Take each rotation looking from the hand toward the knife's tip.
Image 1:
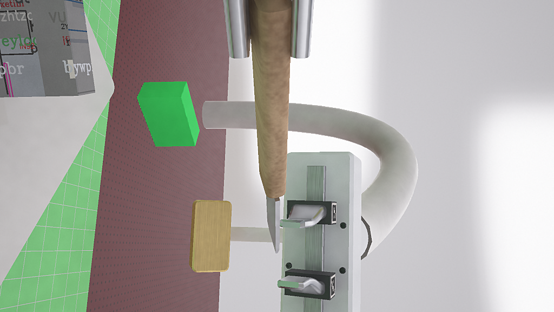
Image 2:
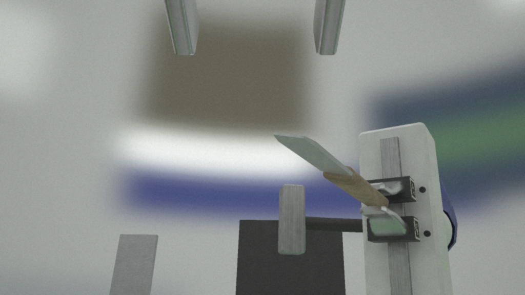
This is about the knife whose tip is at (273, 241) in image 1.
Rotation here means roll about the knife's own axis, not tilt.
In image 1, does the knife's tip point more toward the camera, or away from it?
away
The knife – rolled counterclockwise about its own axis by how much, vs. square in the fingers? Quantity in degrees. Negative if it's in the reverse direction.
15
